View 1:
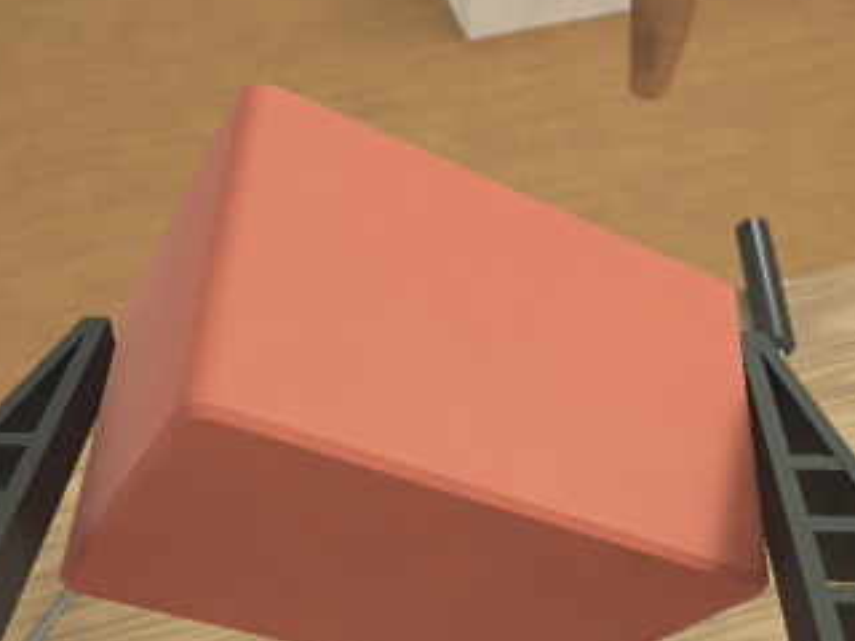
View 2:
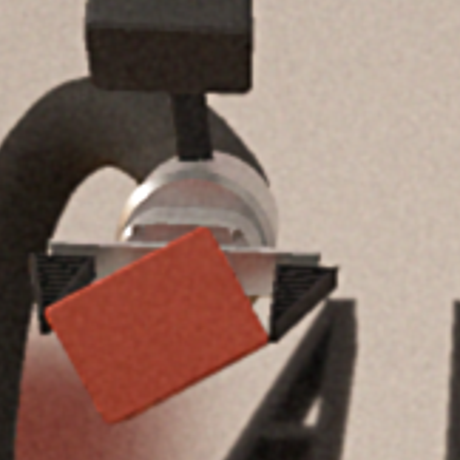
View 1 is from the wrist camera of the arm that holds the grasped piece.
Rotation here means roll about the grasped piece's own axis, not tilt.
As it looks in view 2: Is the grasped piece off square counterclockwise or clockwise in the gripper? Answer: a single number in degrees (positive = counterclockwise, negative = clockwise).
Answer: 30.5
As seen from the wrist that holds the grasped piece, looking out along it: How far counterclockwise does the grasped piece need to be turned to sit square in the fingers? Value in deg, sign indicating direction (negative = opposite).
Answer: 30.5
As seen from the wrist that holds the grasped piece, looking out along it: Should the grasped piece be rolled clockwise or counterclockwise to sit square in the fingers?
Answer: counterclockwise
